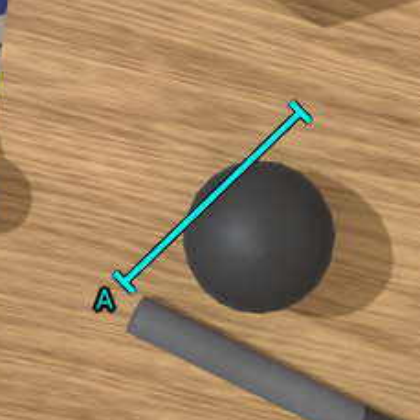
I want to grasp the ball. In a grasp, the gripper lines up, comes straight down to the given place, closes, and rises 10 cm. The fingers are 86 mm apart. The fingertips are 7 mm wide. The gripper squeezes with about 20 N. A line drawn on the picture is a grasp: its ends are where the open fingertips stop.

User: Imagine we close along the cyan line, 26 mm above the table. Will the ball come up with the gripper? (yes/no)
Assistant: no
